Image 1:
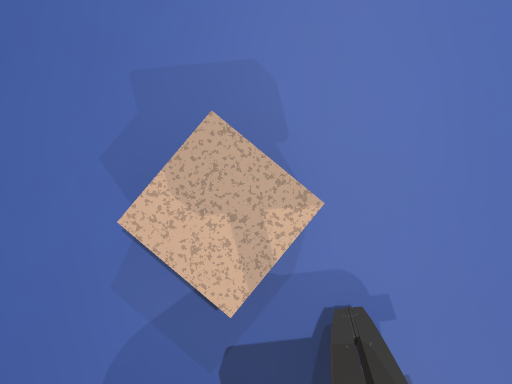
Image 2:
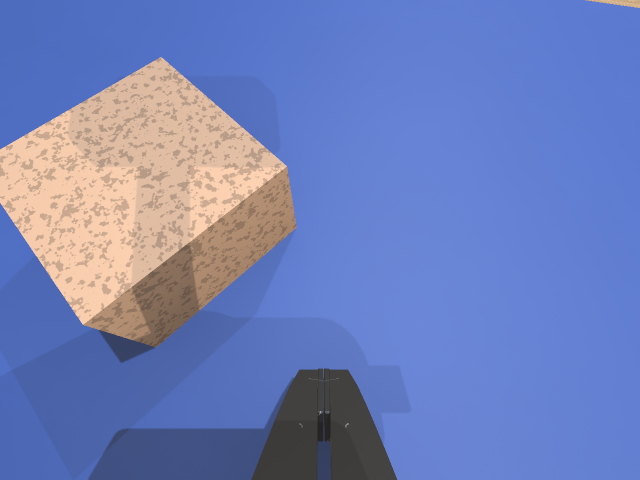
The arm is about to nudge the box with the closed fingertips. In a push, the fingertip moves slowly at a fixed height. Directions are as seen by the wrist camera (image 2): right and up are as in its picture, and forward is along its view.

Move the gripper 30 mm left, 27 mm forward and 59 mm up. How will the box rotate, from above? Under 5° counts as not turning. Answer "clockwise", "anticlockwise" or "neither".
anticlockwise
